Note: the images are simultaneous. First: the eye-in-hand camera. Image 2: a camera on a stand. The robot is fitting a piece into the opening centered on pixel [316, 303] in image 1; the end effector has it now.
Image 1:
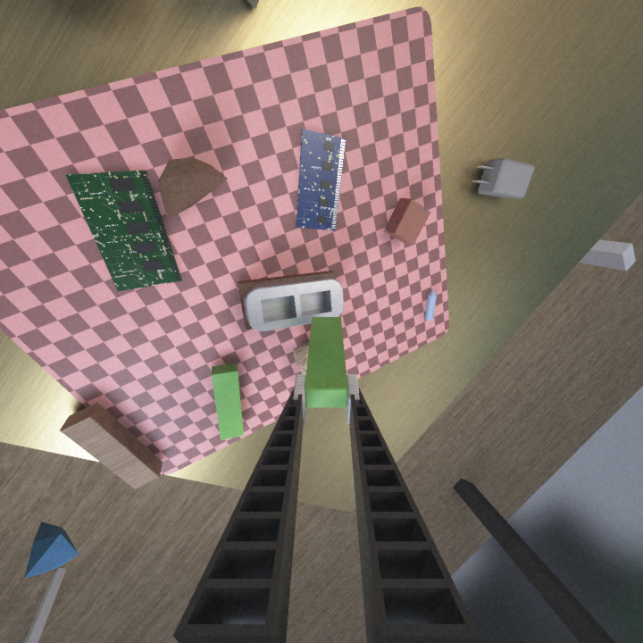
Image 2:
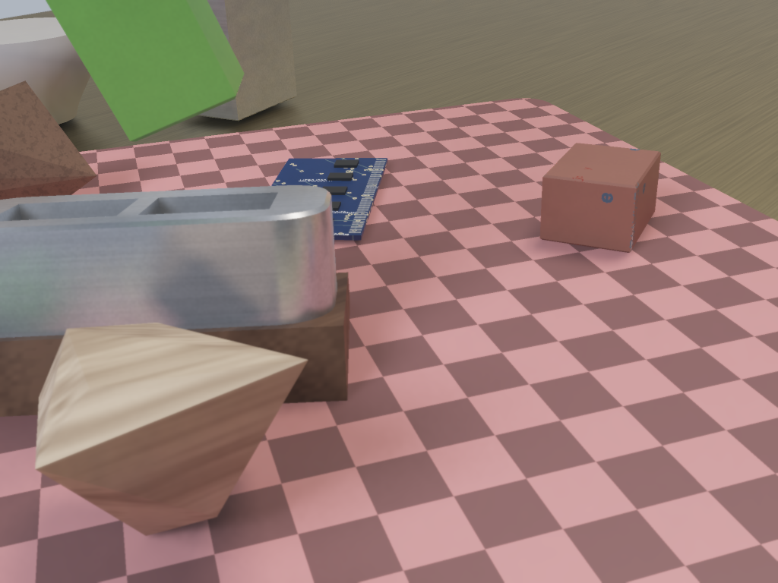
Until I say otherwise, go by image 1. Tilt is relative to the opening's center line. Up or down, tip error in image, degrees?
Up 14°

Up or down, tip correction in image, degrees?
Down 14°

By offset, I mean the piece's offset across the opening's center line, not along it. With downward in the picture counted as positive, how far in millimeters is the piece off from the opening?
+13.8 mm

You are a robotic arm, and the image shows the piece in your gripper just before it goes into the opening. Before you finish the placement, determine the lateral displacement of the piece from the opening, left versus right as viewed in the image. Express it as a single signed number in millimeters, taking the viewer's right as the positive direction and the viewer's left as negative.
+1.5 mm

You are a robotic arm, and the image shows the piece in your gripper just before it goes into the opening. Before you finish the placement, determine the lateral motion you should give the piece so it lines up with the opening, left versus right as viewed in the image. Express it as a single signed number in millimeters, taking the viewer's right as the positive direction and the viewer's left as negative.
-1.5 mm

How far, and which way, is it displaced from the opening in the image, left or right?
1.5 mm right

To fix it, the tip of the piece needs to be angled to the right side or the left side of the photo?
It needs to be angled to the left side.

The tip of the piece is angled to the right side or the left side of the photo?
It is angled to the right side.

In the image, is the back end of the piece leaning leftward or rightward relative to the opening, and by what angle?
Leftward, 19°
